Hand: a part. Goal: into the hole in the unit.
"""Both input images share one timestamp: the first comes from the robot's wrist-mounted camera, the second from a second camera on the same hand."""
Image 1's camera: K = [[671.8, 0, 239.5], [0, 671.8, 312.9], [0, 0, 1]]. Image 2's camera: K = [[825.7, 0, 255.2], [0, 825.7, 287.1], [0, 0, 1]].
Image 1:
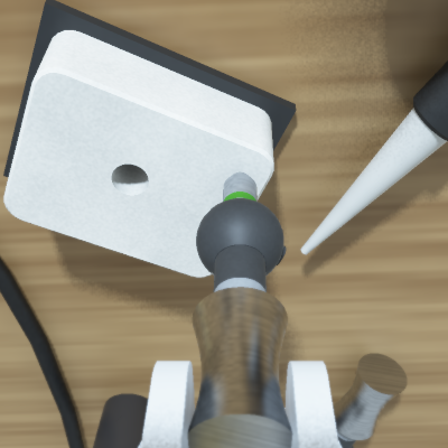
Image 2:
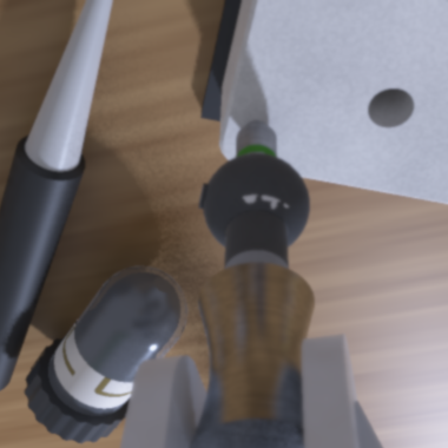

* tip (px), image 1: (240, 180)
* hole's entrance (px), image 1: (130, 179)
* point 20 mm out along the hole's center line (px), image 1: (118, 240)
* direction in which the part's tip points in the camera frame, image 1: [0.00, -0.71, 0.70]
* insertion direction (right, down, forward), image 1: [0.00, -0.71, 0.70]
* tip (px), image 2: (256, 131)
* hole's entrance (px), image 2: (391, 108)
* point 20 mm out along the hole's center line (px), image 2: (406, 181)
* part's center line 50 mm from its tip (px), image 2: (256, 352)
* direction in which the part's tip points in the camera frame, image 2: [0.00, -0.71, 0.70]
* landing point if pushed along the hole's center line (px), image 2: (256, 130)
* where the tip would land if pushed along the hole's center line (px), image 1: (240, 180)

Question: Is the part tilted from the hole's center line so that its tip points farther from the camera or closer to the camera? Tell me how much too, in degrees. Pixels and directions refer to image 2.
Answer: 0 degrees

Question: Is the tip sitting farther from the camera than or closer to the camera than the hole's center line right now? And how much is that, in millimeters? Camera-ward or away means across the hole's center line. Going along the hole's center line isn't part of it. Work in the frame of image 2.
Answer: farther, 1.2 mm

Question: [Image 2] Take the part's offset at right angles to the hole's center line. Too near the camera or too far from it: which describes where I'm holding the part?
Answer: Too far from it.
